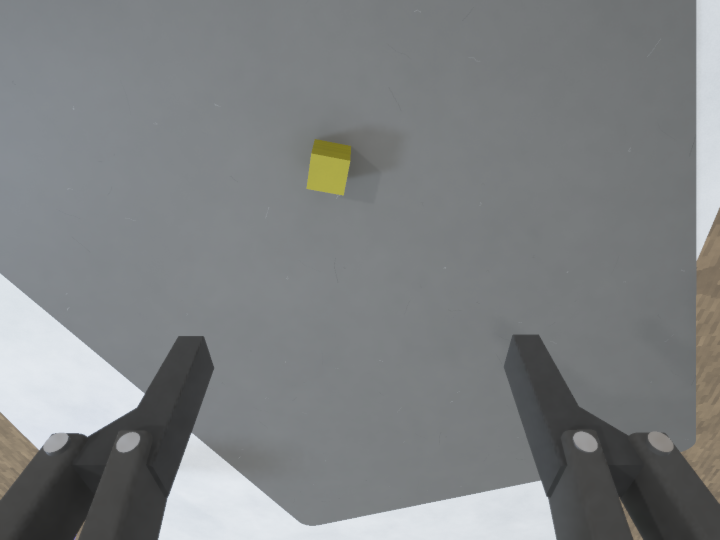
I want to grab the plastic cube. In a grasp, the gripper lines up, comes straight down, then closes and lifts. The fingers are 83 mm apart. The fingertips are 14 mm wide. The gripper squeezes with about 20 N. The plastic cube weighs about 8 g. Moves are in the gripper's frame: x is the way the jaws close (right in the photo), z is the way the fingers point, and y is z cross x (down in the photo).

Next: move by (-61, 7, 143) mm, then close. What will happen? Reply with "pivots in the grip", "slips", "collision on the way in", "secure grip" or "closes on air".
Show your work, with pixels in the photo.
Open fingertips: (174, 165) and (325, 163)
Their height above the table: 12 mm
Way in: a finger hits the plastic cube at (335, 157).
Answer: collision on the way in

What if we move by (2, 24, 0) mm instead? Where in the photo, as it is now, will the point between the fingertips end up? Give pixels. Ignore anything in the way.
(364, 404)

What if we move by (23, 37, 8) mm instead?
(428, 409)

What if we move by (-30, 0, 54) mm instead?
(281, 244)

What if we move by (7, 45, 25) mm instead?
(378, 382)
